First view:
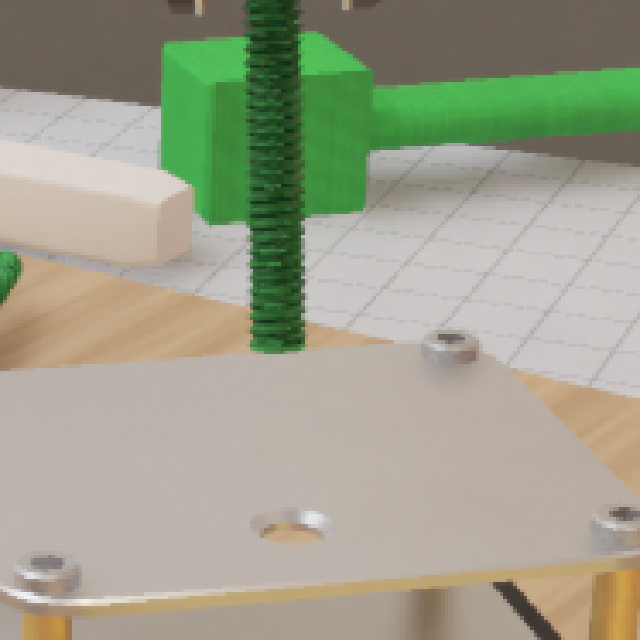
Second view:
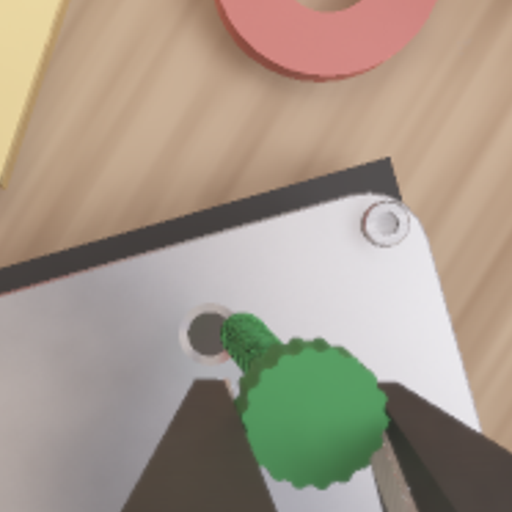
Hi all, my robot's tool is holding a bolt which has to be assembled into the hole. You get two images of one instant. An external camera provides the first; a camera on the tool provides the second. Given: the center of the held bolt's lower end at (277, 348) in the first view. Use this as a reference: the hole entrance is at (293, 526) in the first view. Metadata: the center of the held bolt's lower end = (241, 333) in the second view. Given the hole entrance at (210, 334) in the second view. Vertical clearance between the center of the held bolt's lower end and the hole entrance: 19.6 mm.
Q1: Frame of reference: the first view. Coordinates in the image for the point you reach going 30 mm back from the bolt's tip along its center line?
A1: (273, 39)
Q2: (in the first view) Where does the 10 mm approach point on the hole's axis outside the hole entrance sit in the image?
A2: (298, 435)
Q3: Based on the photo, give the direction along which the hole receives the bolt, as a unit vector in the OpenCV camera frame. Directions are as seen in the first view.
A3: [-0.02, 0.86, 0.51]
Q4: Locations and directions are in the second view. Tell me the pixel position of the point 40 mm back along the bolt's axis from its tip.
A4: (305, 407)
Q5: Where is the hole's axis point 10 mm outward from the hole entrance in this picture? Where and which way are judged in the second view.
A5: (216, 337)
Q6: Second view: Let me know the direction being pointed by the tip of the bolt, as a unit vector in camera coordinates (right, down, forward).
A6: [-0.01, -0.17, 0.99]
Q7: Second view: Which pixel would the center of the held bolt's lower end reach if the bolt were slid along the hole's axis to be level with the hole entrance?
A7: (227, 327)
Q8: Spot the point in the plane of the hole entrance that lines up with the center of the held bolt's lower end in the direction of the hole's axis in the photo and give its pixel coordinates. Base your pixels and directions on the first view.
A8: (268, 529)
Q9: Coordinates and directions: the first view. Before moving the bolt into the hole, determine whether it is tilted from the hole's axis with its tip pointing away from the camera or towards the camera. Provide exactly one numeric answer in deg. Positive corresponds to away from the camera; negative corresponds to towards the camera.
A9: -8.3
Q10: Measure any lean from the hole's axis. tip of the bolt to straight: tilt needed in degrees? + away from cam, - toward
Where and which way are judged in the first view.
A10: +8.3°
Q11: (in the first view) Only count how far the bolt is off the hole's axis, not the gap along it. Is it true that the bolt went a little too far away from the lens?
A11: No
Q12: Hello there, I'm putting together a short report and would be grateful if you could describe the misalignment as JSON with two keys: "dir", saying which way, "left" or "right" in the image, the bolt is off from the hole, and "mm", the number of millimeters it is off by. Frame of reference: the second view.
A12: {"dir": "right", "mm": 2.5}
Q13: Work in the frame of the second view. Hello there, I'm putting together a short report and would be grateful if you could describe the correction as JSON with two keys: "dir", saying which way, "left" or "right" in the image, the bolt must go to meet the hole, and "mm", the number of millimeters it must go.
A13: {"dir": "left", "mm": 2.5}
